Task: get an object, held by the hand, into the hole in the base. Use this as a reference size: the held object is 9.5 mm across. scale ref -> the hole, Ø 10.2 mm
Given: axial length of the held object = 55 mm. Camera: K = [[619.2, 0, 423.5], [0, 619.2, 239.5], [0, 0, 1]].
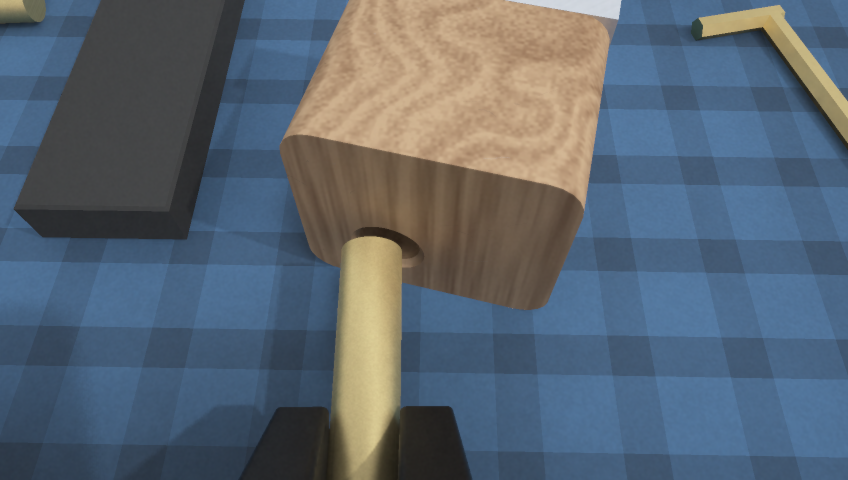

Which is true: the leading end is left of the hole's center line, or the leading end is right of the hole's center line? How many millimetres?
2.2 mm left
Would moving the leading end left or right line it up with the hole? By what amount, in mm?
2.2 mm right
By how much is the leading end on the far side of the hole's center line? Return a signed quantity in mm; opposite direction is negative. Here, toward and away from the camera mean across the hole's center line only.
-2.7
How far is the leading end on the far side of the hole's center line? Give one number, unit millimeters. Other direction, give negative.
-2.7
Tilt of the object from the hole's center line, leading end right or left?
left
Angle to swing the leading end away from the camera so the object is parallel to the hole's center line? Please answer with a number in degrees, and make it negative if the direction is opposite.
-4
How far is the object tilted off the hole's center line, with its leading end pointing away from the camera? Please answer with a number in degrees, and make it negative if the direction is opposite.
4
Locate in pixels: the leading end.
(371, 251)
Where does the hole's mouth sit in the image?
(387, 248)
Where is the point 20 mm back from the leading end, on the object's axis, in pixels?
(367, 375)
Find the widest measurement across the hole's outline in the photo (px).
62
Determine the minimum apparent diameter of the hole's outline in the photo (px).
29
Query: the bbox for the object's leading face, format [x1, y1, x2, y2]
[341, 236, 401, 266]
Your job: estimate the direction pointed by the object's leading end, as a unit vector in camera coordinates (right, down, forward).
[-0.01, -0.86, 0.51]
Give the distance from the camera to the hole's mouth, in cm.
10.2 cm
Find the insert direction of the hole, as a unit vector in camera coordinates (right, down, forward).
[0.25, -0.83, 0.49]
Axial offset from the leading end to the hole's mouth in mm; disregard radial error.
2.9 mm
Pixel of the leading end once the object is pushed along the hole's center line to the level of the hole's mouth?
(377, 236)
